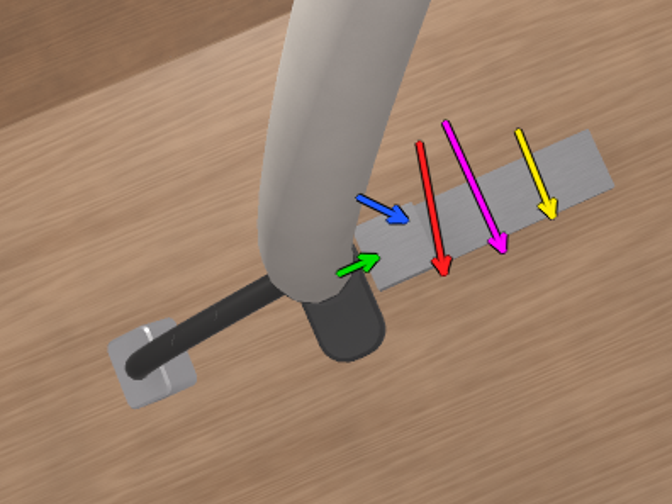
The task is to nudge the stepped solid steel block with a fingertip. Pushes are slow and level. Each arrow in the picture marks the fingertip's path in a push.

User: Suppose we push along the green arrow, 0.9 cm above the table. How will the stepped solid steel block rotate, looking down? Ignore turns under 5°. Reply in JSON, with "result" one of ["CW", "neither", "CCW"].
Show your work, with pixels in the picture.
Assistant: The push goes from (339, 273) to (375, 257).
In the picture, it goes mostly right.
The center of mass is at (453, 223).
The push's line passes through the center of mass.
Pushing right, through the center of mass, slides it with almost no turn.
Answer: {"result": "neither"}
